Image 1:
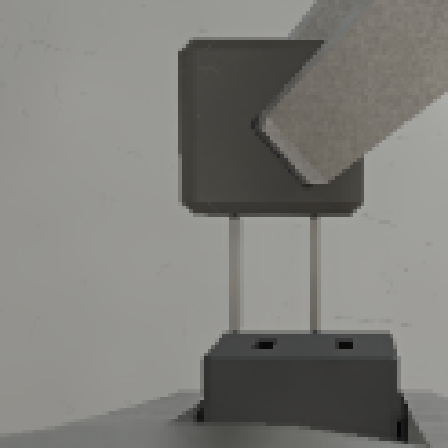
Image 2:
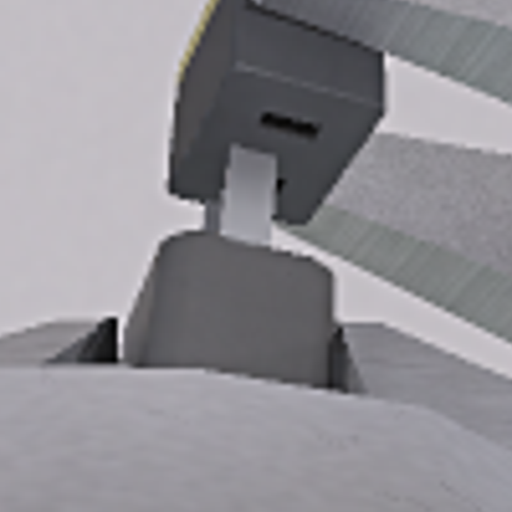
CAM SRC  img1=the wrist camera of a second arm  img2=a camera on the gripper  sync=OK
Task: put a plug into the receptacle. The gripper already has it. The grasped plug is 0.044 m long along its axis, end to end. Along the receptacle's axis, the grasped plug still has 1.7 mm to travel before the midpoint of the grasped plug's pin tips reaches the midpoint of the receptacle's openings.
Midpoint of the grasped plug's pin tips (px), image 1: (275,330)
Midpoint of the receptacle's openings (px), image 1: (304,343)
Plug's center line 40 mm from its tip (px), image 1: (274,78)
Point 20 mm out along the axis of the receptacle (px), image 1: (303,217)
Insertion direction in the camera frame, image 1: [0.00, 0.99, 0.15]
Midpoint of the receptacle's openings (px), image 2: (272,154)
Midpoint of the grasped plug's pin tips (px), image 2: (240,180)
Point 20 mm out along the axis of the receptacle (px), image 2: (268,280)
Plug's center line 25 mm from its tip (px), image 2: (222,339)
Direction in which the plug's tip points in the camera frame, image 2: [0.05, -0.79, 0.60]
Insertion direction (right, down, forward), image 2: [0.01, -0.81, 0.59]
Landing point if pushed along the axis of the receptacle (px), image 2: (240,170)
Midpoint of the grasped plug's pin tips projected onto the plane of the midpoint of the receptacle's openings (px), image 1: (275,340)

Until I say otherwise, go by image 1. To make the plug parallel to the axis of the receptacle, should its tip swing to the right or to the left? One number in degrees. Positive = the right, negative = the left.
+0.3

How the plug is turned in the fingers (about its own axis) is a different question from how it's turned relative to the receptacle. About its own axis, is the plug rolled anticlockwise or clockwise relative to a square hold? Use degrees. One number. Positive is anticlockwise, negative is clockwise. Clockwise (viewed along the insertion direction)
-17.8

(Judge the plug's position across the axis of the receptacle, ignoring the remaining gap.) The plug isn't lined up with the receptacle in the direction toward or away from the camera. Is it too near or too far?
Too far

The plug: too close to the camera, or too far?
Too far

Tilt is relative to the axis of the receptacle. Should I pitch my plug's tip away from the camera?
Yes.

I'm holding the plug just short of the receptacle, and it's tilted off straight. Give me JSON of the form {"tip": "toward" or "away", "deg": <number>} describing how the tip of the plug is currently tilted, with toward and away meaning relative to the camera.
{"tip": "toward", "deg": 2.9}

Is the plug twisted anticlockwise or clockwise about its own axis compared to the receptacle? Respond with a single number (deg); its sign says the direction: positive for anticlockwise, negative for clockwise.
+3.2

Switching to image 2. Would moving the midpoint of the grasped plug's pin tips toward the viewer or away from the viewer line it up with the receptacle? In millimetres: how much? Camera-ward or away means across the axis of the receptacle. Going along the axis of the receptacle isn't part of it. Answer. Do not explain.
Toward, 3.7 mm
